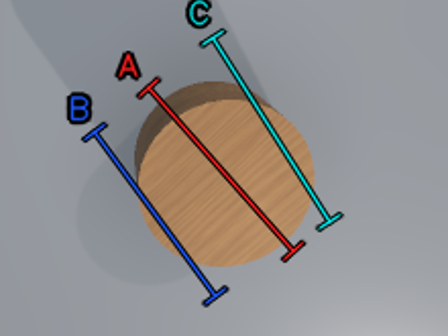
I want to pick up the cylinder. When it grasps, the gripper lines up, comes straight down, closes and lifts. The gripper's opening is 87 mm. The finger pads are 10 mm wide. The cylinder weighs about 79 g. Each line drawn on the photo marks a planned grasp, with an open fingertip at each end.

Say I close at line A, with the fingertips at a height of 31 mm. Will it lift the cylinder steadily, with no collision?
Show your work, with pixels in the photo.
Open fingertips: (148, 87) and (293, 251)
Way in: clear.
The fingers overlap it by 9 mm from their tips.
Width at the pads: 63 mm
Once gripped, the pads press on it head-on.
Weight: about 79 g
Center of mass: (217, 171), 3 mm horizontally from the middle of where it's gripped
The pads can hold that.
Answer: Yes
